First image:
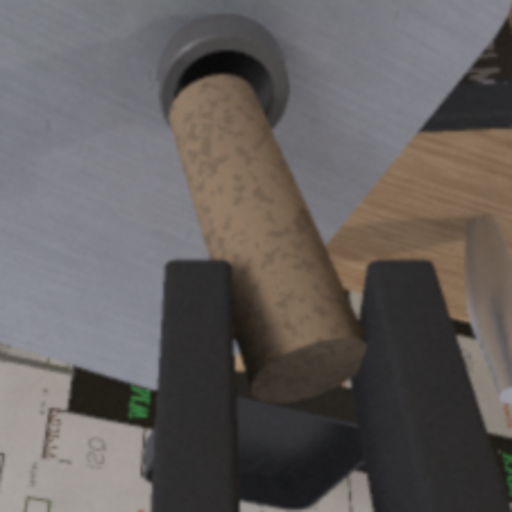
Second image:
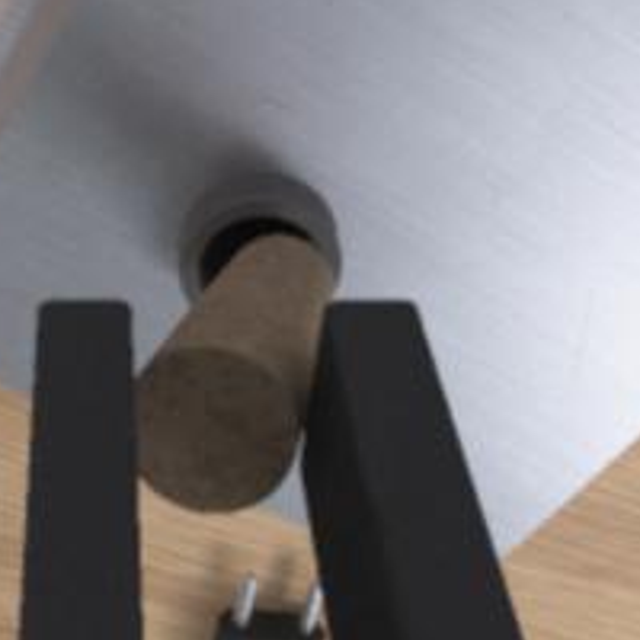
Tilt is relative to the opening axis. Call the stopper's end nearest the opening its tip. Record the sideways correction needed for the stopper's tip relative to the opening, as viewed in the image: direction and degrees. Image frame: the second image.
Left, 10°

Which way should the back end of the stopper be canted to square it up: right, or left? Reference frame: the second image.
It should be canted right.

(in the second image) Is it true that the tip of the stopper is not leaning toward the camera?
Yes

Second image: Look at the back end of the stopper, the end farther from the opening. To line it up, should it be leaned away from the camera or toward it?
Away

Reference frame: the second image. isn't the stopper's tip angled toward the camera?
no

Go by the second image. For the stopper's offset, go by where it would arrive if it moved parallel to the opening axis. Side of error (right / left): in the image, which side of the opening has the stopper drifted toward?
Right

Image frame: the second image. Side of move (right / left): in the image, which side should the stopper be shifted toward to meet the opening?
Left
